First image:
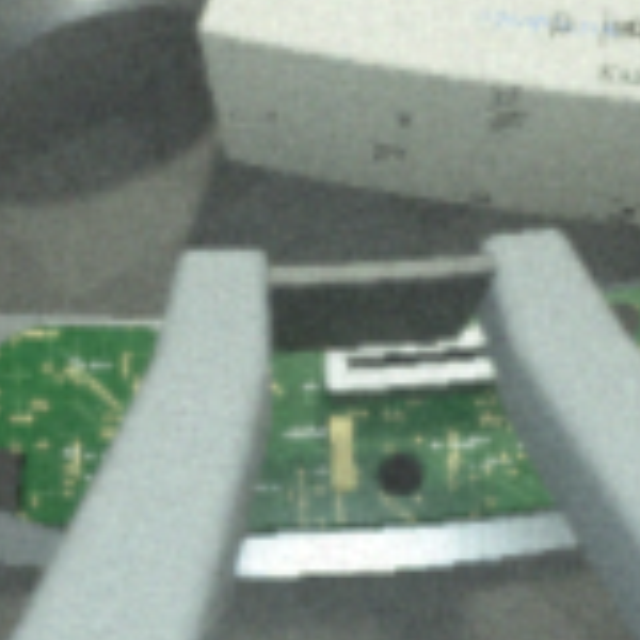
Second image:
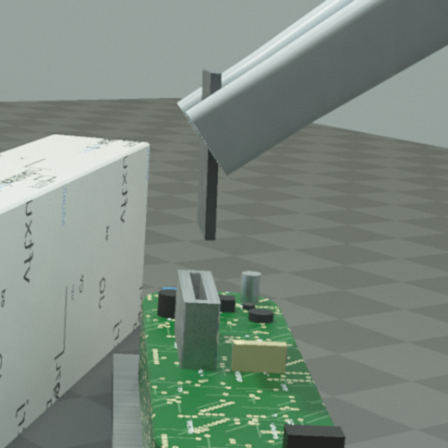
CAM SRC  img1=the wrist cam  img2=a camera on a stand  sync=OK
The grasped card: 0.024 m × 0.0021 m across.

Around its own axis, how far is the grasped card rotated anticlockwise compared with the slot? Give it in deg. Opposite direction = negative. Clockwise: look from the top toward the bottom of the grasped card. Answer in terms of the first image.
0
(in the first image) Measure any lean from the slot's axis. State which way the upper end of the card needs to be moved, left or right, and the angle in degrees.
Left, 3 degrees
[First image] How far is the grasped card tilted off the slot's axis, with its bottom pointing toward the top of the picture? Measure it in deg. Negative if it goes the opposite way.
-1
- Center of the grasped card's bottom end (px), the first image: (363, 343)
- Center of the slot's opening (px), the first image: (435, 357)
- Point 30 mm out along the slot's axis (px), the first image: (451, 304)
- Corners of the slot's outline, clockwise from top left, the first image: (344, 355), (522, 339), (524, 355), (345, 372)
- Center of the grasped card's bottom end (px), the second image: (205, 232)
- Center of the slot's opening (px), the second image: (198, 285)
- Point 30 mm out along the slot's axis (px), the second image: (207, 142)
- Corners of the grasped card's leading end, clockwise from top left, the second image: (197, 224), (207, 224), (215, 240), (204, 240)
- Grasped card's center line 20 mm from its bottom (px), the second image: (209, 131)
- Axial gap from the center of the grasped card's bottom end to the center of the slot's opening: 13.4 mm
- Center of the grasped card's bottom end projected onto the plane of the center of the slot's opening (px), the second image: (201, 297)
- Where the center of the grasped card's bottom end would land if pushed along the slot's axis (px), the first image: (361, 364)
